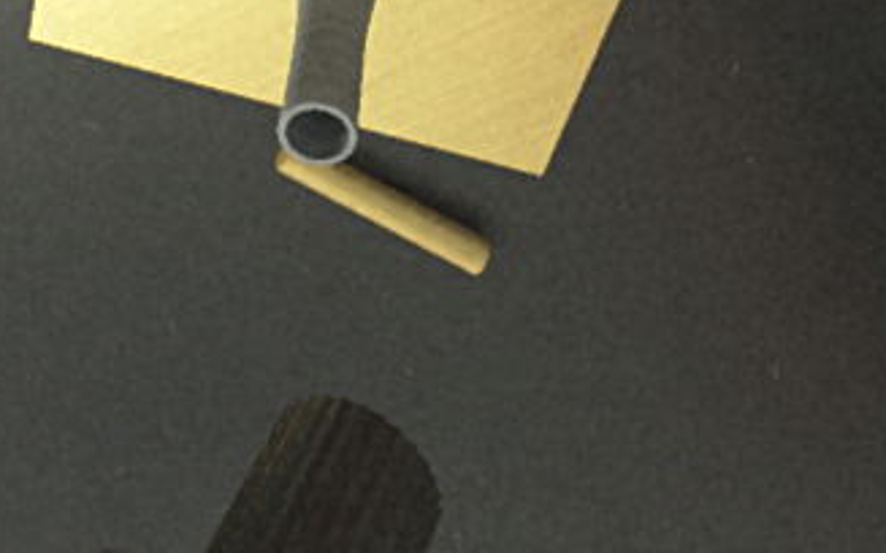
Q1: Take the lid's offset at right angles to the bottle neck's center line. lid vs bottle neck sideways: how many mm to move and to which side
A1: 8.5 mm, left

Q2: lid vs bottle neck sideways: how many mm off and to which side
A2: 8.5 mm, right

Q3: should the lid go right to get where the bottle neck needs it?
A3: no

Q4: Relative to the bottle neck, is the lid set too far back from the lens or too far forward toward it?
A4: Too far forward toward the lens, 6.8 mm.

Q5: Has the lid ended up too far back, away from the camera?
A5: No

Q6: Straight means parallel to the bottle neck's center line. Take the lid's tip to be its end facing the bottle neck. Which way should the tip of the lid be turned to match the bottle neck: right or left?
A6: Left

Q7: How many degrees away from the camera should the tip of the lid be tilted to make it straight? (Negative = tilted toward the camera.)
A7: -3.3°

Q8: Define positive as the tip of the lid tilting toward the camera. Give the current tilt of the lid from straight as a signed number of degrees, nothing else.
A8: -3.3

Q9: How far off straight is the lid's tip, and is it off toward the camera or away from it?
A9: 3.3°, away from the camera
